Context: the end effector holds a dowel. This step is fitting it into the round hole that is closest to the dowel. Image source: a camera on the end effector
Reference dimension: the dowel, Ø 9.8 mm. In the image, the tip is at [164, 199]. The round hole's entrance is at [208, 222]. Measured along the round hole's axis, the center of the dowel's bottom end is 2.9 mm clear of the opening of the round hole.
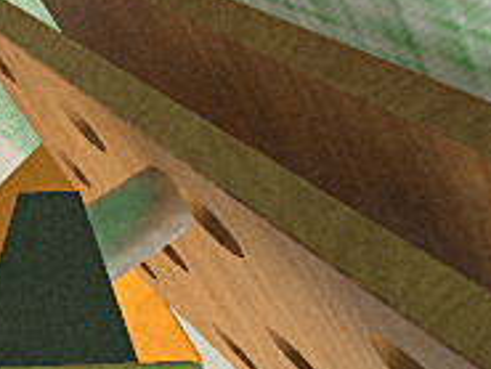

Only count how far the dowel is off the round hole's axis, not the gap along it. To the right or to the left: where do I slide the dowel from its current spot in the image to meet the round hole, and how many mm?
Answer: To the right, 6.4 mm

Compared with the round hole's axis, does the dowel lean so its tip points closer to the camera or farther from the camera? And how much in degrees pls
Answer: Farther, 19°

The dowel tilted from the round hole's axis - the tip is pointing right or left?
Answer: Right

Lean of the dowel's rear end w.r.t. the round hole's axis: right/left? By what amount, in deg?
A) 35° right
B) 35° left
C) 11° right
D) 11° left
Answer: D

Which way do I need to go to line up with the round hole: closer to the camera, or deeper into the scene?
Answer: Deeper into the scene.

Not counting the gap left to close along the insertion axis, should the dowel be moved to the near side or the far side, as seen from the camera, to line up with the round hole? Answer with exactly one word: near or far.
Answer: far

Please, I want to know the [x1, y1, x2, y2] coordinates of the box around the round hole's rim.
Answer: [175, 187, 243, 258]

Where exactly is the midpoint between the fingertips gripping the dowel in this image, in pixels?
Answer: [49, 253]

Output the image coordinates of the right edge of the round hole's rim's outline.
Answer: [242, 258]

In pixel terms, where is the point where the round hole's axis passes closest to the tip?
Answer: [195, 237]

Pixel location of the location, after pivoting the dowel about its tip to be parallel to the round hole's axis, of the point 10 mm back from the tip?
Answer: [114, 254]

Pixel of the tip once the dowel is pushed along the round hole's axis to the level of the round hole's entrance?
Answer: [178, 183]
